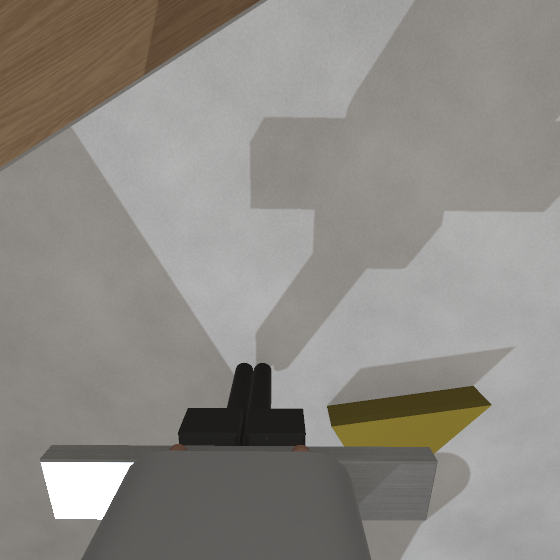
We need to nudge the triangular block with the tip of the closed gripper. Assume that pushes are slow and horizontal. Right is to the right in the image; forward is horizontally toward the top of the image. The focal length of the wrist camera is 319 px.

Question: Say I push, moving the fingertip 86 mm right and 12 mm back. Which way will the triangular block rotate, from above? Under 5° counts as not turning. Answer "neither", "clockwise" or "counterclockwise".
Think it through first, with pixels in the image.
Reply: The push goes from (254, 381) to (441, 403).
In the image, it goes mostly right.
The center of mass is at (394, 434).
The push's line passes above the center of mass.
Pushing right, above the center of mass, turns it clockwise.
Answer: clockwise
